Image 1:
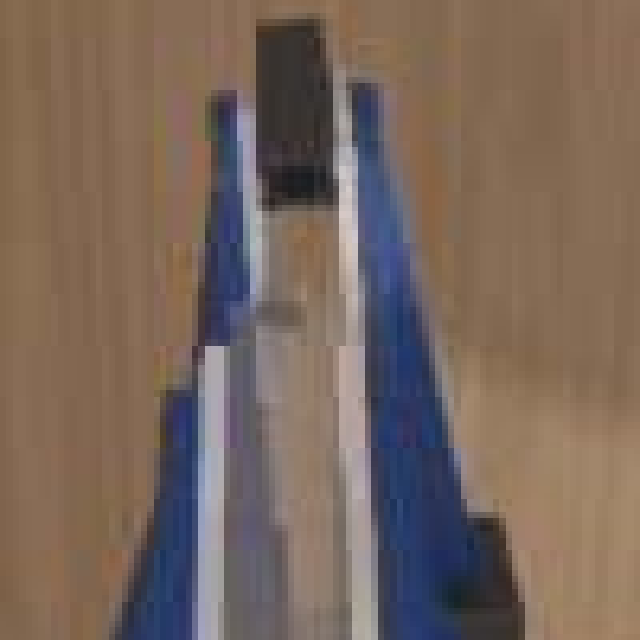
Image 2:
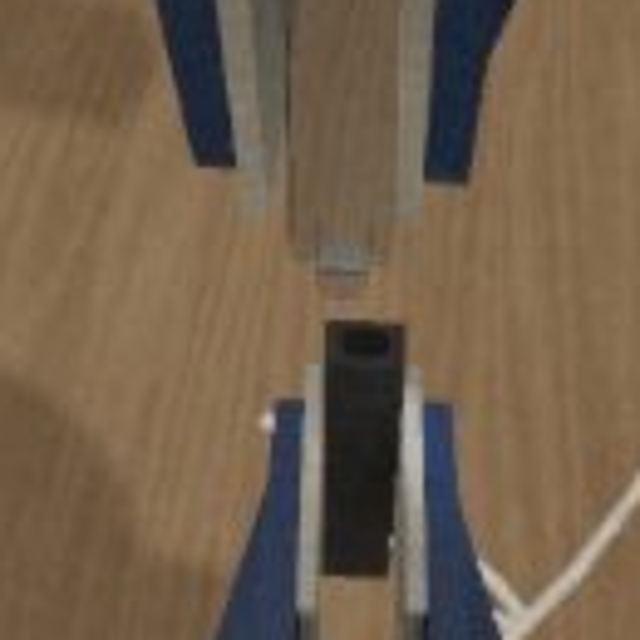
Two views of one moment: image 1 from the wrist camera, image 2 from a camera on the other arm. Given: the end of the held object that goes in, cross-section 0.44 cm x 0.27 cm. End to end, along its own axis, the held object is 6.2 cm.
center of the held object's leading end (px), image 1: (279, 294)
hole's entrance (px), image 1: (297, 182)
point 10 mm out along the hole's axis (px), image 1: (300, 228)
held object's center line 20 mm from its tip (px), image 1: (282, 413)
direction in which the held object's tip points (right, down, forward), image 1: [0.00, -0.48, 0.88]
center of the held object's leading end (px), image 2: (342, 287)
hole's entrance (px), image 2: (365, 342)
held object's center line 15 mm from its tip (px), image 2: (344, 153)
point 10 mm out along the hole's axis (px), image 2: (367, 268)
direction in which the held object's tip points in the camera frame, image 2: [-0.01, 0.64, 0.77]
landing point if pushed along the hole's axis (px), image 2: (340, 384)
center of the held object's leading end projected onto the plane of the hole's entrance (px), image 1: (278, 231)

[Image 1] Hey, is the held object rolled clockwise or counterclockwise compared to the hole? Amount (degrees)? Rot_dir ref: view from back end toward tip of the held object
Can't tell exactly from this view: probably between 18 deg clockwise and 13 deg counterclockwise. A closer look or another angle would help.

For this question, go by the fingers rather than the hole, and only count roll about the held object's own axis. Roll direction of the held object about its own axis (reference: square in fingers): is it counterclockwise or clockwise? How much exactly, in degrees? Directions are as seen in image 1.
Can't tell exactly from this view: somewhere between 6 deg clockwise and 25 deg counterclockwise. I'd look again from closer, or from another side.

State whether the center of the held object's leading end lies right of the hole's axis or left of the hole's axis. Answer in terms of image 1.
left

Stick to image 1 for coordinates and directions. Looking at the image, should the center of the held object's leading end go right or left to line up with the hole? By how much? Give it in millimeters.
2.0 mm right

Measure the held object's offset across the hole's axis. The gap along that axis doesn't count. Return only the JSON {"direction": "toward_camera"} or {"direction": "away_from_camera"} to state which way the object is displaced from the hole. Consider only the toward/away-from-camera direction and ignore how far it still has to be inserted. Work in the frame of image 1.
{"direction": "away_from_camera"}

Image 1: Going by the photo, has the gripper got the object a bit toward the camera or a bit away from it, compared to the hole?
A bit away from the camera, 5.0 mm.

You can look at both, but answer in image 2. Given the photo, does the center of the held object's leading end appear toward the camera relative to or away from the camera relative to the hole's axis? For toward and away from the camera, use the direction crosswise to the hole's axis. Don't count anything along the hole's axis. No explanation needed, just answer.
toward

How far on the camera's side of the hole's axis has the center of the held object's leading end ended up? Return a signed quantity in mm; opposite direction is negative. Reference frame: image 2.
5.0
